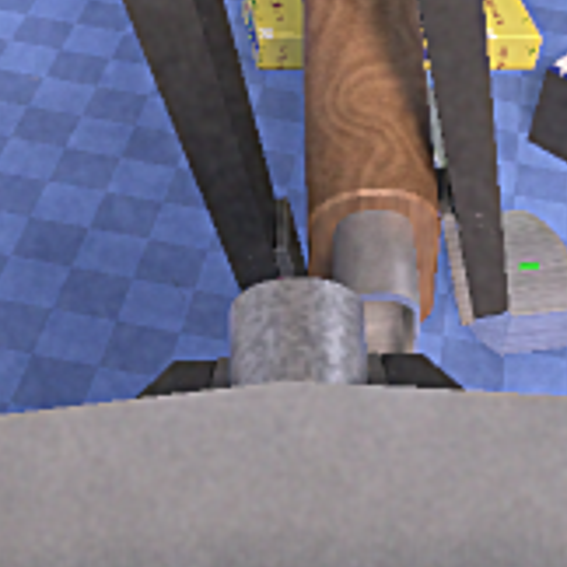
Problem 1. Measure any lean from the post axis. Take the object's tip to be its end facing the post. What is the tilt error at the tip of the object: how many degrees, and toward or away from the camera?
2° toward the camera

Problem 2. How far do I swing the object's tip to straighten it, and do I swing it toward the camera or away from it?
2°, away from the camera

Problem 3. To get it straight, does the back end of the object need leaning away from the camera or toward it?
Toward the camera

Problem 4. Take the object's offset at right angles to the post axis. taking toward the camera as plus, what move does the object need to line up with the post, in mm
-13.2 mm

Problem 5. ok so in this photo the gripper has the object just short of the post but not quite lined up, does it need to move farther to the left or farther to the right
farther to the right

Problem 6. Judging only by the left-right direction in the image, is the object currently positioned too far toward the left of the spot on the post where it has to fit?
Yes

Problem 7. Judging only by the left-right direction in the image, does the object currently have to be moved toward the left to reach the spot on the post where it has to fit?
No
